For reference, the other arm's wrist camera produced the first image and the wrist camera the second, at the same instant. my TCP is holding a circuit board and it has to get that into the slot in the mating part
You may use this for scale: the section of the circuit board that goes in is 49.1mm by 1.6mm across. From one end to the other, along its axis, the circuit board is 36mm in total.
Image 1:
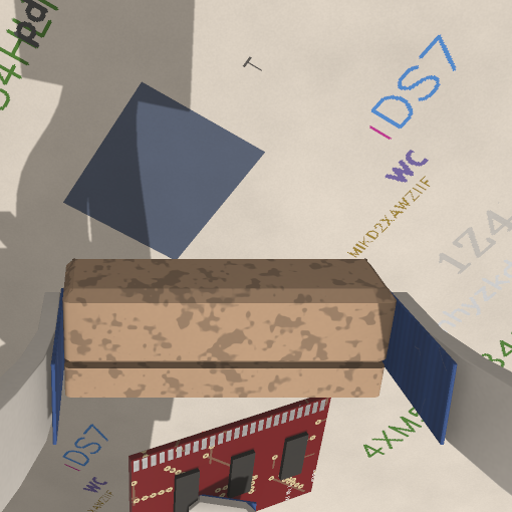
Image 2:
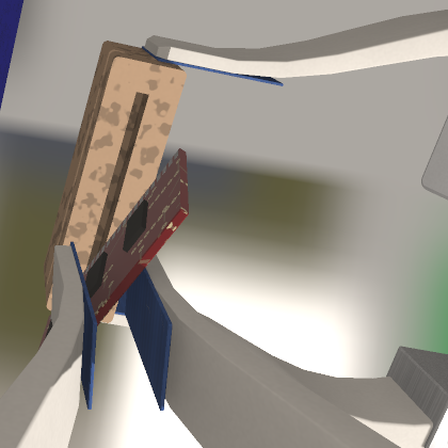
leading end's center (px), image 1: (233, 424)
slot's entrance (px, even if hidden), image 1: (217, 372)
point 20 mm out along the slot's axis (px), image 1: (211, 447)
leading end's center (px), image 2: (113, 238)
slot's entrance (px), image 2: (112, 197)
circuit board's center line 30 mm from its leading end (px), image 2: (101, 302)
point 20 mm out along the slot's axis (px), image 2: (124, 231)
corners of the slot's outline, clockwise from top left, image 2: (136, 91), (149, 94), (91, 293), (79, 291)
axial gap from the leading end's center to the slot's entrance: 13.9 mm
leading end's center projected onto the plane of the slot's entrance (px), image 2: (106, 214)
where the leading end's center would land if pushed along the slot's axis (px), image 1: (238, 372)
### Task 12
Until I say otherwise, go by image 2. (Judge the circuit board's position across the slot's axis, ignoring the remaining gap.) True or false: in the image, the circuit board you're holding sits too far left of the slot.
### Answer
True
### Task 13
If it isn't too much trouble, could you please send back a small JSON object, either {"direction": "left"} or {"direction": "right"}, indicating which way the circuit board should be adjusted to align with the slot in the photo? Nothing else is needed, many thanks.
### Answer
{"direction": "right"}
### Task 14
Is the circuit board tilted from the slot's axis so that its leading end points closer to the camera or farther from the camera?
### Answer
farther
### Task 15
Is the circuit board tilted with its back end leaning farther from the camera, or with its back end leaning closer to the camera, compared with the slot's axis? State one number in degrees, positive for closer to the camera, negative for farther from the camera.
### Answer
+4
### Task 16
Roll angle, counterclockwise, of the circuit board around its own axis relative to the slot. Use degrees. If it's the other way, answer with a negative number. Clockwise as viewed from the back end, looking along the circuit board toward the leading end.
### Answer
-19
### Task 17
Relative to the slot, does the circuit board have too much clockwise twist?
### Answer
Yes.
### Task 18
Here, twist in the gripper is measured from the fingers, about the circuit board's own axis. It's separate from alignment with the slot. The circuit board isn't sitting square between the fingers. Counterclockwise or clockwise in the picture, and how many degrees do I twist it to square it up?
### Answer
Counterclockwise, 31°
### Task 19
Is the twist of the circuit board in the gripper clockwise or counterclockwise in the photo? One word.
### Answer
clockwise
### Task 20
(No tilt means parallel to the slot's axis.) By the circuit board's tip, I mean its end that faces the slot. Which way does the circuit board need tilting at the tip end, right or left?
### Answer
Left
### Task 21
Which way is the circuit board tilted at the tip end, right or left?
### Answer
Right
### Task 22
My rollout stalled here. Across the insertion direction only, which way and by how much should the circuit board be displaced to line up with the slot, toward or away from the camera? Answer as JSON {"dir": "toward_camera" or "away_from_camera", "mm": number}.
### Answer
{"dir": "toward_camera", "mm": 3.7}
